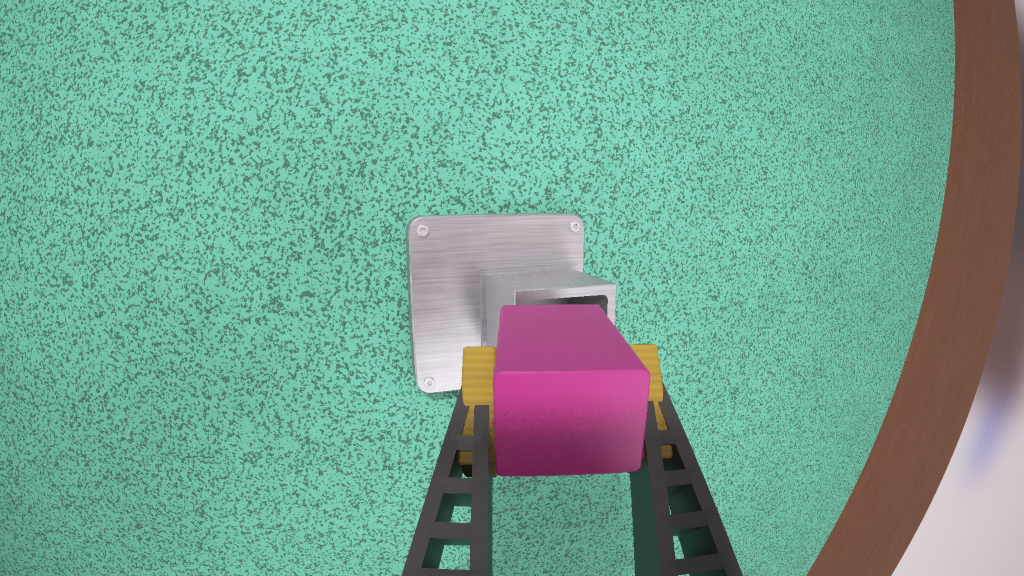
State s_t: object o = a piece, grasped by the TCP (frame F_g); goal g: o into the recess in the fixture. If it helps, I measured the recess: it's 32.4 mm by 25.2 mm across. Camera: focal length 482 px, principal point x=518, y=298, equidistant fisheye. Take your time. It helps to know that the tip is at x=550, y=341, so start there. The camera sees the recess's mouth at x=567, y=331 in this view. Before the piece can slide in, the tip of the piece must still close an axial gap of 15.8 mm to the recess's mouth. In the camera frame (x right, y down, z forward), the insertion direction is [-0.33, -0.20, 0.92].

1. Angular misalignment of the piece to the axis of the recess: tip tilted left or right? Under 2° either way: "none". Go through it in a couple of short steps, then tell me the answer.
Tip at x=550, y=341
50 mm back along its center line: x=567, y=409
If it were straight, that would be at x=635, y=401
The difference has a component of 63.4 px left
At about 3.98 px/mm, that's 63.4 / 3.98 = 15.9 mm
Its back end leans asin(15.9 / 50) = 19° that way, so its tip points right
So: right
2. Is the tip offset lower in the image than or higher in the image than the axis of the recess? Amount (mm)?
2.3 mm higher
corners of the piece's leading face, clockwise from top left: x=500, y=304, x=600, y=304, x=597, y=376, x=501, y=377
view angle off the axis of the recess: 30°
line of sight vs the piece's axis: 18°
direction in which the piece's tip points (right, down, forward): [-0.01, -0.21, 0.98]
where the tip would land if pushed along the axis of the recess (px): x=532, y=329
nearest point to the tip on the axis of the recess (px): x=587, y=344
